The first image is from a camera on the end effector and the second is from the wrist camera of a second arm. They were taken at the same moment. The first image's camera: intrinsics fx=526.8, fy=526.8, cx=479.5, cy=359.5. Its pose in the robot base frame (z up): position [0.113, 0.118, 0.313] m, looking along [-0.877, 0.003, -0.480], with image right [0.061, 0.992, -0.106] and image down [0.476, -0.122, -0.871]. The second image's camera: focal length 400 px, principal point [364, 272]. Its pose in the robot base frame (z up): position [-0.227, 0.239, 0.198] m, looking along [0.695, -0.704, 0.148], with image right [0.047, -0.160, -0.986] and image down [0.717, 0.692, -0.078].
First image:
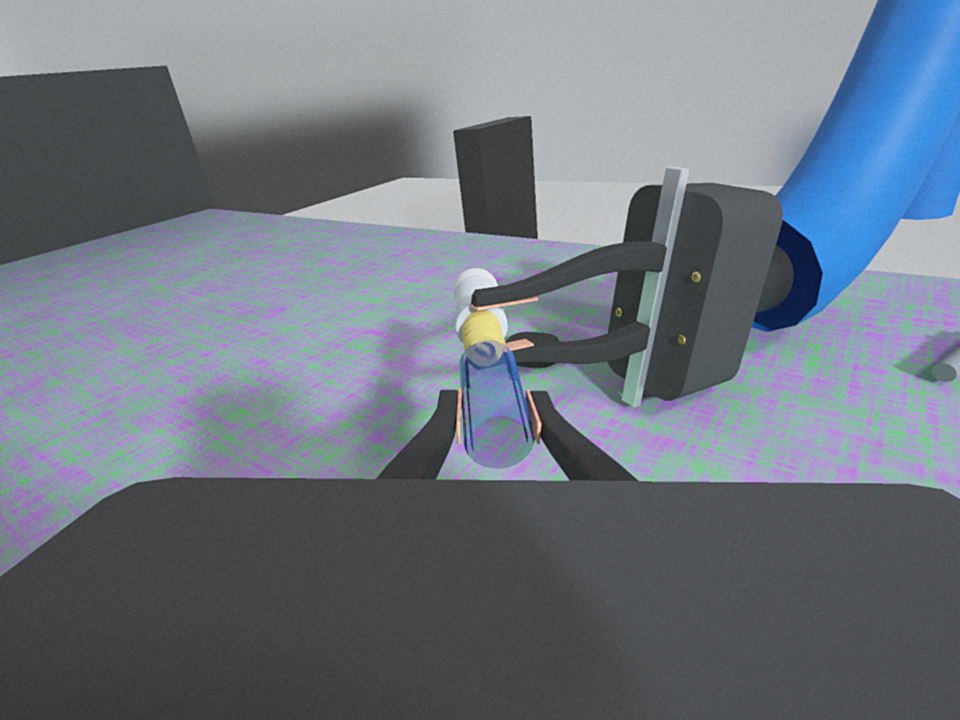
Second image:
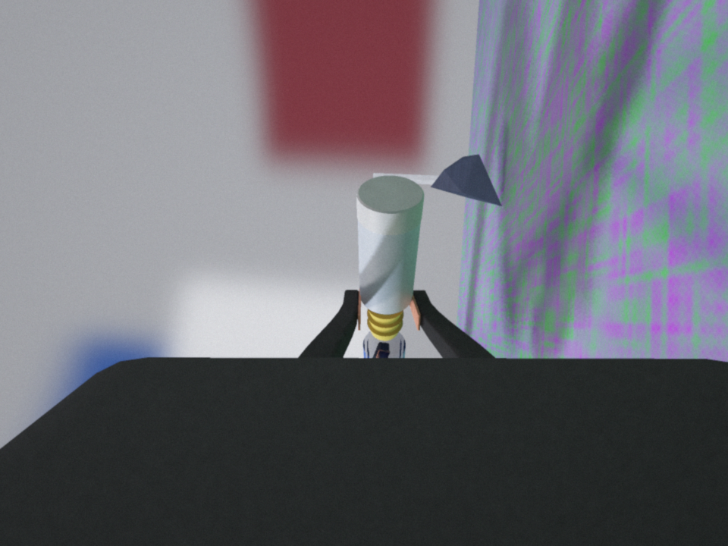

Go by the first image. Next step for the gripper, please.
It's lined up and straight, so guide it straight on.
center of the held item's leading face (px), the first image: [487, 365]
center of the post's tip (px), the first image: [485, 351]
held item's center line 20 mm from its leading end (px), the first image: [491, 392]
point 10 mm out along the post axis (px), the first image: [487, 362]
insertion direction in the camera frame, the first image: [-0.06, -0.44, 0.89]
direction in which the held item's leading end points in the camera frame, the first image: [-0.06, -0.46, 0.89]
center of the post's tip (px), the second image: [384, 329]
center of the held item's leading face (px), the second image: [384, 343]
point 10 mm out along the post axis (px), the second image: [384, 341]
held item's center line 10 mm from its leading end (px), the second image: [384, 355]
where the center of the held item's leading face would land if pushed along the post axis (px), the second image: [384, 329]
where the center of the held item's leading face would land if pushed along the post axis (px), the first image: [485, 351]
